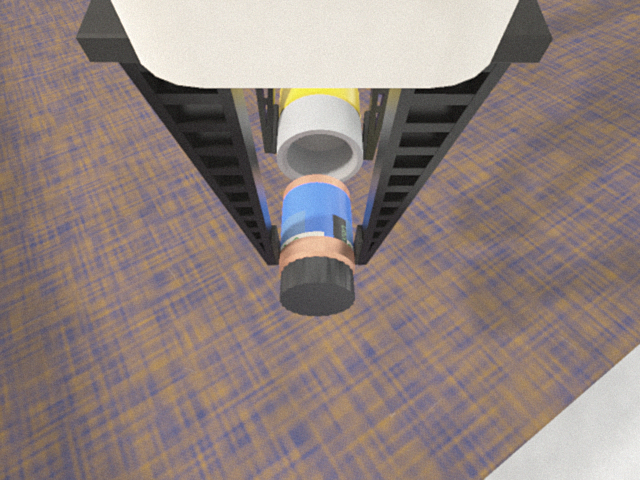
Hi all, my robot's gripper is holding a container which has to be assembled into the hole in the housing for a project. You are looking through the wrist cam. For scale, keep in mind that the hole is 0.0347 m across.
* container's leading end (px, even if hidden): [316, 195]
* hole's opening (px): [319, 160]
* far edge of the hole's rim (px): [319, 181]
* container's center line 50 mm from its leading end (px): [317, 282]
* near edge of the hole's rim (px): [319, 136]
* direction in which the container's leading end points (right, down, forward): [-0.01, -0.83, 0.55]
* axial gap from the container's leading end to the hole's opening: 19.1 mm
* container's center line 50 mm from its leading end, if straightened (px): [317, 290]
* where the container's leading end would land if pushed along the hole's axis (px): [316, 165]
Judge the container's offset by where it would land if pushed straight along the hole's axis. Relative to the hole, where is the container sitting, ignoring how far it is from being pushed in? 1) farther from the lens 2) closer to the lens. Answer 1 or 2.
1
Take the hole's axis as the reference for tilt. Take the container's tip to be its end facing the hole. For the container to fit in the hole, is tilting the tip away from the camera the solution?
No
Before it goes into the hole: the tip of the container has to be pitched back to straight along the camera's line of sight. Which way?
Toward the lens
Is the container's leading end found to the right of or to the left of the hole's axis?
left
